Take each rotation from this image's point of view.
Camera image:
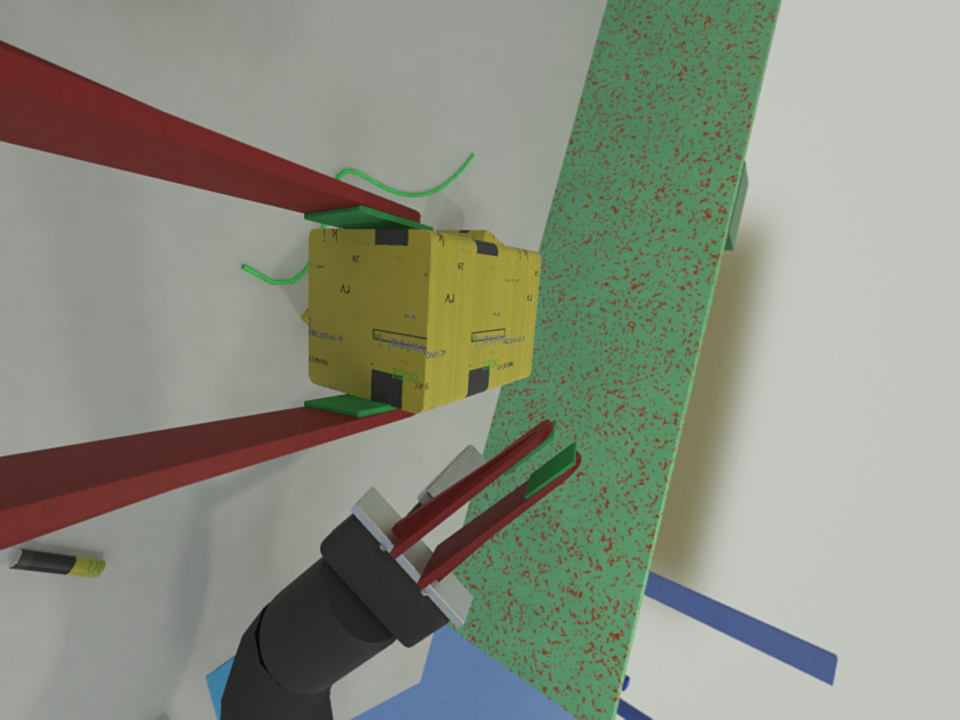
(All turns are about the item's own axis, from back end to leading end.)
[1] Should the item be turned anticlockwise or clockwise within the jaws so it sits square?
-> anticlockwise
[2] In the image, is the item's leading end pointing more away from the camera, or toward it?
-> away
